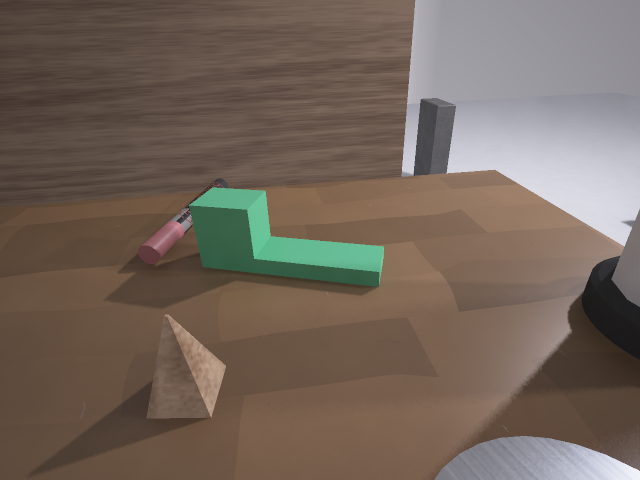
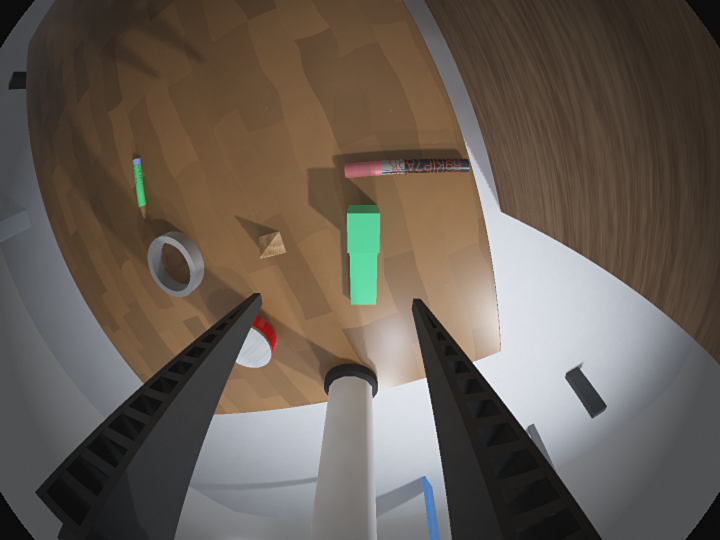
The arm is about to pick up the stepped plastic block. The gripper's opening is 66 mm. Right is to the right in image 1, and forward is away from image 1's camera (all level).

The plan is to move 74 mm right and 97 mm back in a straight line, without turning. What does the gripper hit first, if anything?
Nothing
